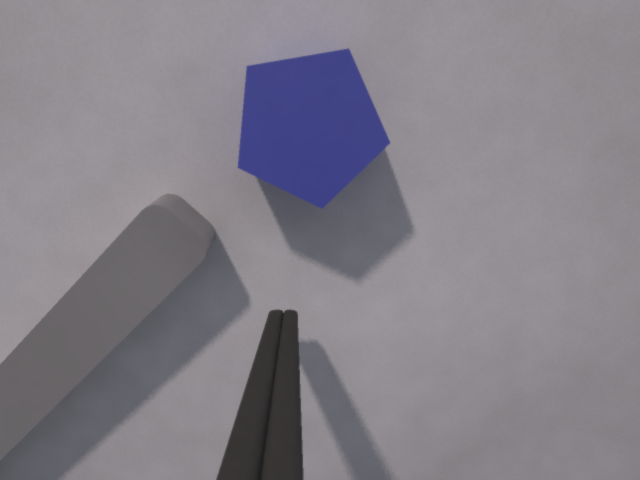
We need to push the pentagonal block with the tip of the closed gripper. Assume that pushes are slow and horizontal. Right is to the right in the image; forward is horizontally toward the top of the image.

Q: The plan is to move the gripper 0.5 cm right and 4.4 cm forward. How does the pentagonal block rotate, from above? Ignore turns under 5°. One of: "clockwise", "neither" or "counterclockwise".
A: neither
